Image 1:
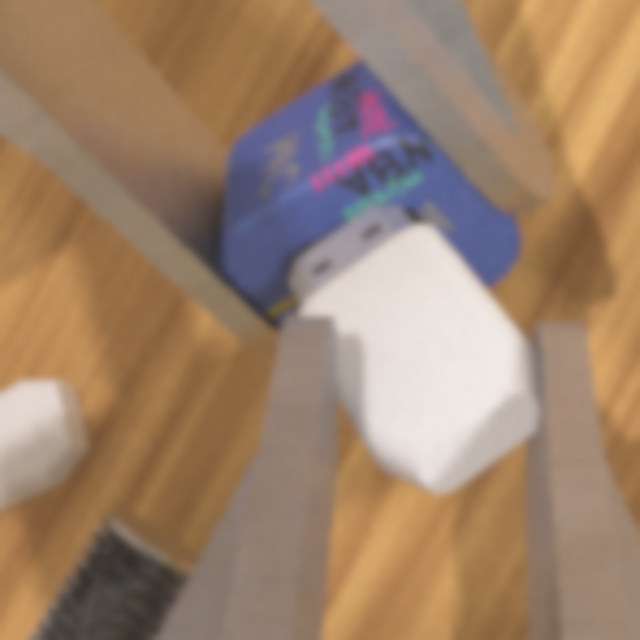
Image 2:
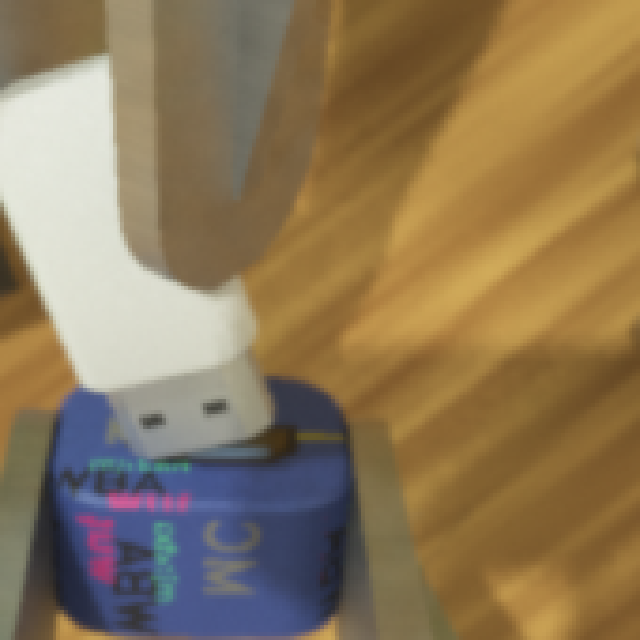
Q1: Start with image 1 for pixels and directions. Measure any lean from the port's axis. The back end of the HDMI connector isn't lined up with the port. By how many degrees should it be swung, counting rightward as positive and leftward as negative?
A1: -17°
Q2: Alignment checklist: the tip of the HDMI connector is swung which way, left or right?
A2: left
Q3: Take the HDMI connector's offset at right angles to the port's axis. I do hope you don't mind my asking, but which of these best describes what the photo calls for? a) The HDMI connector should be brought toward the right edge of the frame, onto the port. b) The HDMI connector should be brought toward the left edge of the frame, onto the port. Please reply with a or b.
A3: a
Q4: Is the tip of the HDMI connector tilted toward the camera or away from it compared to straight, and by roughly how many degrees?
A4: Away from the camera, 12°
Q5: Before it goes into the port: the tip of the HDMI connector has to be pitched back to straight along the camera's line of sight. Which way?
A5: Toward the lens
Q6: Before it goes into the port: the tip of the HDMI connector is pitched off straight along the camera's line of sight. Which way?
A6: Away from the lens
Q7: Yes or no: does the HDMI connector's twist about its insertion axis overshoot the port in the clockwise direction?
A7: Yes
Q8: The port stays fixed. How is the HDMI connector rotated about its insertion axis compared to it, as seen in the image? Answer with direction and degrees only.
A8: clockwise 8 degrees
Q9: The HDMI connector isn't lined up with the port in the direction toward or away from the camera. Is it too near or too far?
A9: Too near
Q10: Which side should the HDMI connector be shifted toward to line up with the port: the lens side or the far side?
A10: the far side
